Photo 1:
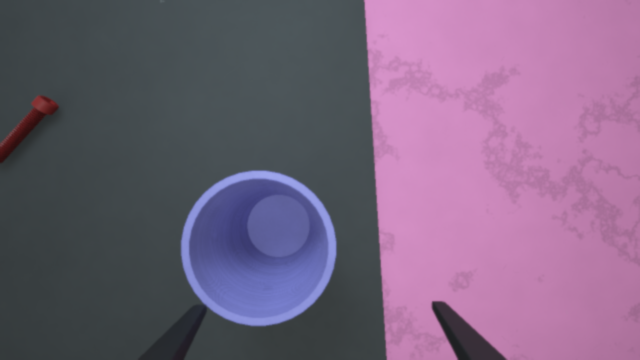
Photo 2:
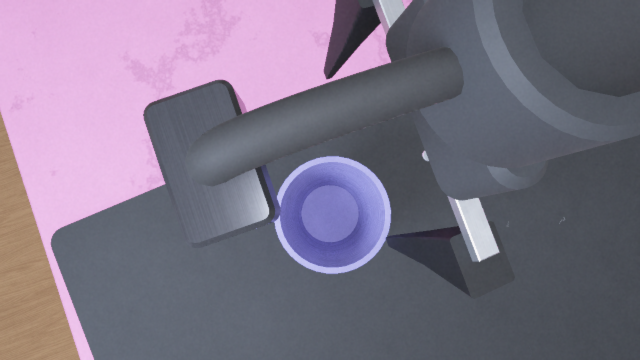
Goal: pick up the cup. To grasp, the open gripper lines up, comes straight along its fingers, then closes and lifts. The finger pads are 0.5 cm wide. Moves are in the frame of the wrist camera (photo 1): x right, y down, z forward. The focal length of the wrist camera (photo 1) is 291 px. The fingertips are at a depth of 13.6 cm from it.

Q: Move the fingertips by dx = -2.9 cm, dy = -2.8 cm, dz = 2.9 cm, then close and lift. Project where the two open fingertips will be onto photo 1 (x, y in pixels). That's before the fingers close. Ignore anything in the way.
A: (175, 235) and (361, 233)

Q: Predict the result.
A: It's held firmly, and lifts cleanly.
